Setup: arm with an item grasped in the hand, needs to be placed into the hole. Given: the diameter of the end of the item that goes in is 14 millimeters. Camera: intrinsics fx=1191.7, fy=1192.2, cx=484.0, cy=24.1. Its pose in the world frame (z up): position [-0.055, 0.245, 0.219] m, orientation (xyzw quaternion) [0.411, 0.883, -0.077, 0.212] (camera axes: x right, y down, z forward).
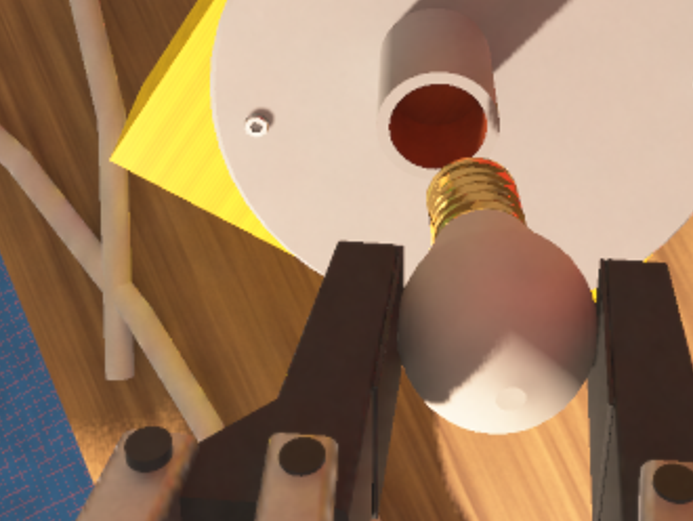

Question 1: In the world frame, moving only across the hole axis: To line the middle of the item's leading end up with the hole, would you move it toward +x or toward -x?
-x
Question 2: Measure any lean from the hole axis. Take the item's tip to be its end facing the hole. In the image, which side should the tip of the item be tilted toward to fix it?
Right
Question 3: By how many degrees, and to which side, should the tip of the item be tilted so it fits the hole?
3° to the right
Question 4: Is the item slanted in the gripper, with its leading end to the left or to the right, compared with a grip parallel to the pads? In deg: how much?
Left, 10°
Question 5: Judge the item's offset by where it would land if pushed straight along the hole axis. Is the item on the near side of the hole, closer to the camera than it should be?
No
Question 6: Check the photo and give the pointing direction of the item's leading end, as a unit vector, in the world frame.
[0.01, -0.64, -0.76]
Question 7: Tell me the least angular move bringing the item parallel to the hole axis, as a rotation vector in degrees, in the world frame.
[4, 1, 0]
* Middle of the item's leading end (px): (471, 194)
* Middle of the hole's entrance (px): (438, 127)
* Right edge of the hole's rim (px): (487, 123)
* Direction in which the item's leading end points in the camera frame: [-0.12, -0.44, 0.89]
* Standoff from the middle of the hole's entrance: 9.1 mm
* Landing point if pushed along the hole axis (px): (468, 162)
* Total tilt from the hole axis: 4°
